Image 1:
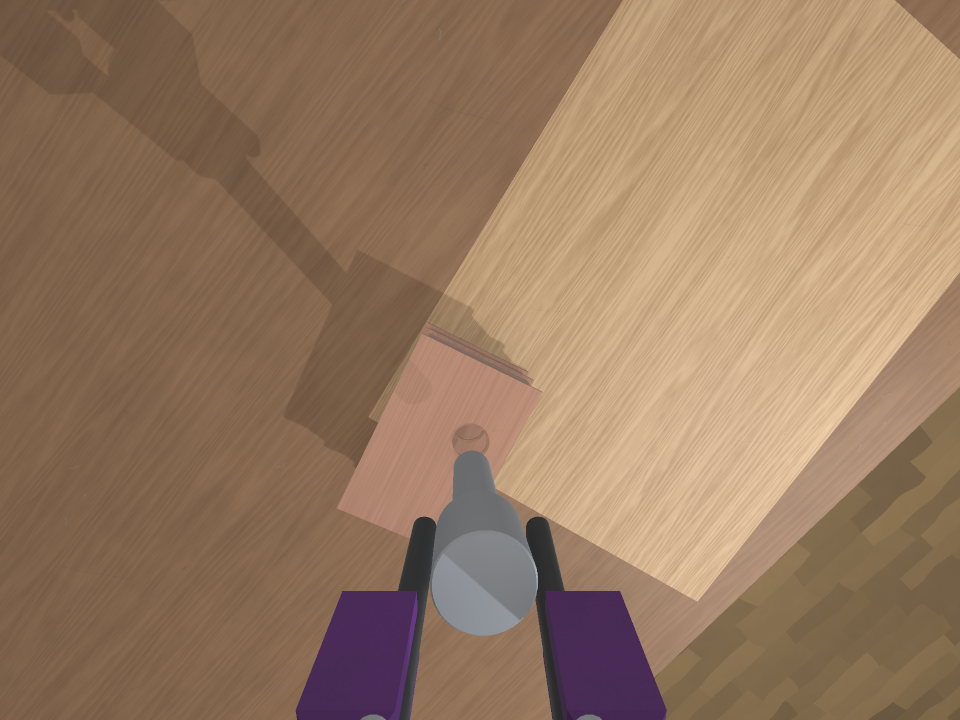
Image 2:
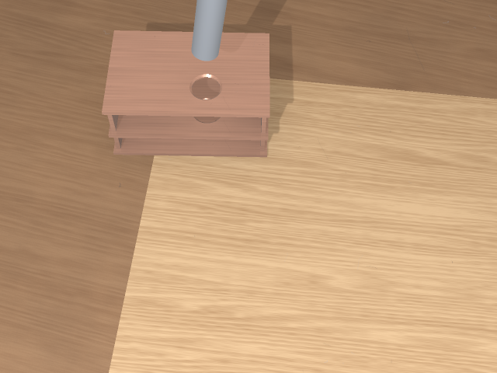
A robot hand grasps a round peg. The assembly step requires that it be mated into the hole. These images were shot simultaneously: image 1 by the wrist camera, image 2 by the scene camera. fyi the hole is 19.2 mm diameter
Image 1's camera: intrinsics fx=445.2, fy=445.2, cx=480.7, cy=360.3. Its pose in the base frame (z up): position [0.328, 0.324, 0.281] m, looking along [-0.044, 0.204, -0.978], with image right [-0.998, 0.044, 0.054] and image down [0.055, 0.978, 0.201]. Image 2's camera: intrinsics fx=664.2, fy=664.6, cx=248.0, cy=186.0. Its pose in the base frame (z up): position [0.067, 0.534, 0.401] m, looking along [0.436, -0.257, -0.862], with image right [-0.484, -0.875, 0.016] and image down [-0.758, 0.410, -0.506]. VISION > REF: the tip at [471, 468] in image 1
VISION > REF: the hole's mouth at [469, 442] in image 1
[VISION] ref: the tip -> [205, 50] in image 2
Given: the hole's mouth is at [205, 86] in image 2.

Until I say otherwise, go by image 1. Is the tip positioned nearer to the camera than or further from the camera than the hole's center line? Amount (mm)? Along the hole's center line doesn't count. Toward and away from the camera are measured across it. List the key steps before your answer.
Image 1: tip at [471, 468], hole at [469, 442]
Image 2: tip at [205, 50], hole at [205, 86]
Let g be the gap along the axis, d the offset away from image 1's camera, and s the offset to the right in image 1
s ≈ 0.1 mm
In image 1 it looks 12.2 mm out along the axis: 0.38 g + 0.93 d = 12.2
In image 2 it looks 22.2 mm out along the axis: 0.63 g - 0.34 d - 0.7 s = 22.2
Solving: g = 34.8 mm, d = -1.1 mm
Final answer: Nearer, 1.1 mm
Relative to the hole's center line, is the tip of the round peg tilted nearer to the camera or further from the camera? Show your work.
If it were straight, the round peg would be seen about 25° from end-on
It's seen about 16° from end-on
Its rear end leans 25 - 16 = 9° nearer to the camera, so its tip points further from the camera
Final answer: Further
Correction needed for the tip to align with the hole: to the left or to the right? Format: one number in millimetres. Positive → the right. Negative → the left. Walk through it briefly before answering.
Tip at [471, 468], hole at [469, 442]
Gap along the axis ≈ 34.9 mm
Pushed straight in, it lands at [469, 440]
Its miss has a component of 0.2 px to the right
Scale that way ≈ 1.82 px/mm
Offset = 0.2 / 1.82 = 0.1 mm
Final answer: -0.1
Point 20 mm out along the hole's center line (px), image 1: [470, 457]
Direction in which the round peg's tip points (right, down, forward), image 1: [-0.05, -0.05, 1.00]
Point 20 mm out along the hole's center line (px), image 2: [204, 67]
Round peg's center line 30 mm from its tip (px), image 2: [210, 14]
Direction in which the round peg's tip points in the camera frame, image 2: [-0.15, 0.56, 0.82]
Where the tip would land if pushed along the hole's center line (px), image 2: [207, 86]
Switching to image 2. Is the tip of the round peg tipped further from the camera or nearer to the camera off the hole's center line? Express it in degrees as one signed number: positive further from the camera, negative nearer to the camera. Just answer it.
-3
